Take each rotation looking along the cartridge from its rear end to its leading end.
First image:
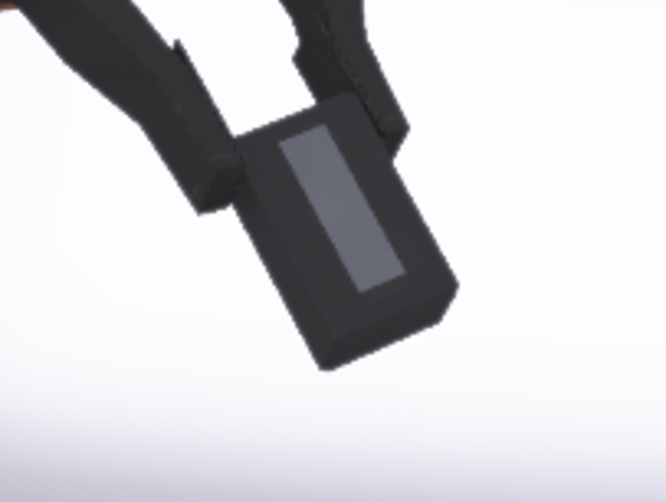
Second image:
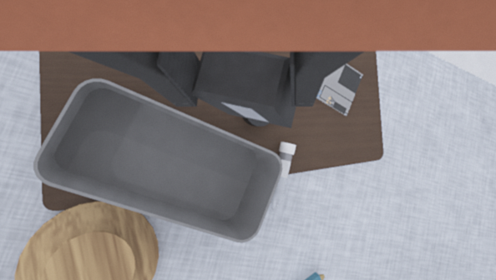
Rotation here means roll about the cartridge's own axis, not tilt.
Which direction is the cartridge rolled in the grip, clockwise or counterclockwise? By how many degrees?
Clockwise, 13°

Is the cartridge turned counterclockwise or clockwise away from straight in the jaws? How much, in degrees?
Clockwise, 13°
